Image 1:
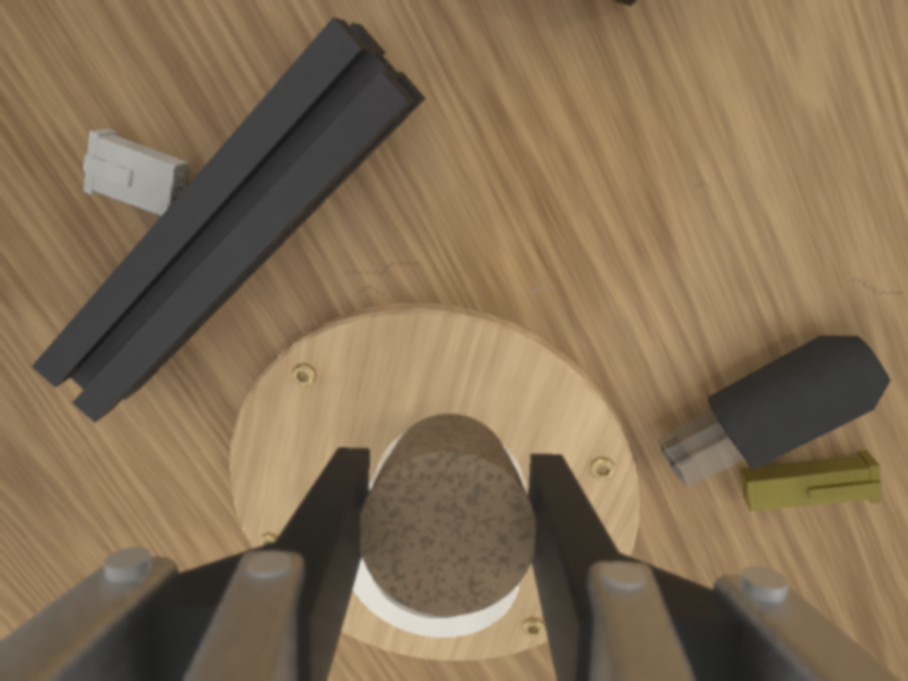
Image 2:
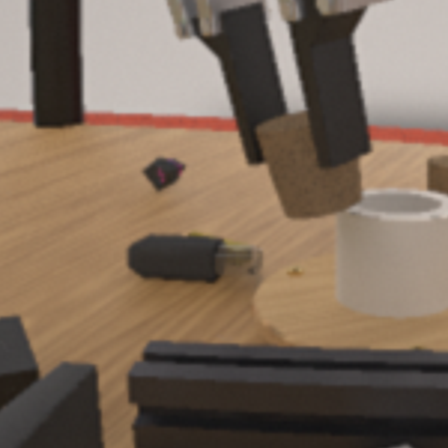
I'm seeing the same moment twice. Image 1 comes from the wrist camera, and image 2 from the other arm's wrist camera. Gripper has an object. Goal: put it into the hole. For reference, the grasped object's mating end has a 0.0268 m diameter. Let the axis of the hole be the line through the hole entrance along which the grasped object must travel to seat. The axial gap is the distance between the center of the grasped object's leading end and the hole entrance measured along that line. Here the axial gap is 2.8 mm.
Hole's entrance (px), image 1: (429, 569)
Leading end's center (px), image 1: (449, 470)
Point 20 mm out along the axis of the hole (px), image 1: (411, 641)
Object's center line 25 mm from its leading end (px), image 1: (447, 531)
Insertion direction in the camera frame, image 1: [0.14, -0.37, 0.92]
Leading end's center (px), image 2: (323, 205)
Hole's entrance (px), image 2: (398, 202)
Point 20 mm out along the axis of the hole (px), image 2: (400, 140)
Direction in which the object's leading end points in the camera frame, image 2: [0.20, 0.93, 0.32]
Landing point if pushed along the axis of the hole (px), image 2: (323, 214)
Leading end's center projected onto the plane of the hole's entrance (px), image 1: (451, 462)
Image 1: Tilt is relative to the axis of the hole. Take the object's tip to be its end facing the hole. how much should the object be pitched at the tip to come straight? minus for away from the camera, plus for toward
+12°
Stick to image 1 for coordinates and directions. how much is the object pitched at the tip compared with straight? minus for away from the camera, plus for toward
-12°
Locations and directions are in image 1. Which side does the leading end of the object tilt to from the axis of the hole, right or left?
Left
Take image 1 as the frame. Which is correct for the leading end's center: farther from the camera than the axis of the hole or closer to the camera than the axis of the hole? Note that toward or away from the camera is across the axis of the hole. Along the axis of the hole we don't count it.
Closer
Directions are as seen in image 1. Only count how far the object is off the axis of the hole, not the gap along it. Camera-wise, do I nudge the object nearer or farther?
farther
